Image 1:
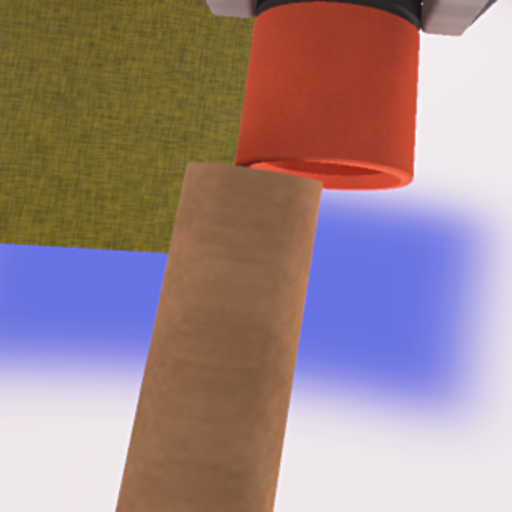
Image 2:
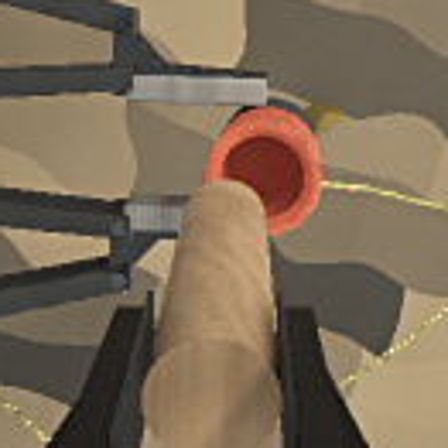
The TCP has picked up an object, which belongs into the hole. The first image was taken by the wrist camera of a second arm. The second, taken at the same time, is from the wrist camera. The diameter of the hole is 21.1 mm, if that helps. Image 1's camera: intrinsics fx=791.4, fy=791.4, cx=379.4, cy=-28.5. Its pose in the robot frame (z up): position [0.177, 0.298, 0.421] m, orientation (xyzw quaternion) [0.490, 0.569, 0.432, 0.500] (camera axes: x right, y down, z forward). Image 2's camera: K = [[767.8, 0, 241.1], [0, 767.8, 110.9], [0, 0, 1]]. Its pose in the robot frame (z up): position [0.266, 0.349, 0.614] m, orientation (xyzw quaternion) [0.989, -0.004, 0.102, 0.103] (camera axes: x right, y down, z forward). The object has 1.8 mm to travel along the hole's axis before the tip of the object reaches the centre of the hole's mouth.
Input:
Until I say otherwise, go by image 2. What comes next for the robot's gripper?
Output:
Tilt the object's rear end 6° left, pivoting on its leading end. Shift the object 5.6 mm right and 12.2 mm towards the camera. Then guide it straight in.
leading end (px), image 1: [255, 173]
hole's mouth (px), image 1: [324, 176]
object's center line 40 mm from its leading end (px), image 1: [201, 479]
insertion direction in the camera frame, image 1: [0.06, -0.91, 0.40]
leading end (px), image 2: [224, 219]
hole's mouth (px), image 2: [261, 179]
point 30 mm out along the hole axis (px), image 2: [253, 211]
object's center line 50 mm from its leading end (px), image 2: [217, 312]
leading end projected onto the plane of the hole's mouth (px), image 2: [224, 217]
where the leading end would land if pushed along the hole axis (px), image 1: [257, 161]
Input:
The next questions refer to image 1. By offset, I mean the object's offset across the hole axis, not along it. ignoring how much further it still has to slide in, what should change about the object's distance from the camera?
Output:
make it farther
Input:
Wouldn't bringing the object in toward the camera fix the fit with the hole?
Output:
No
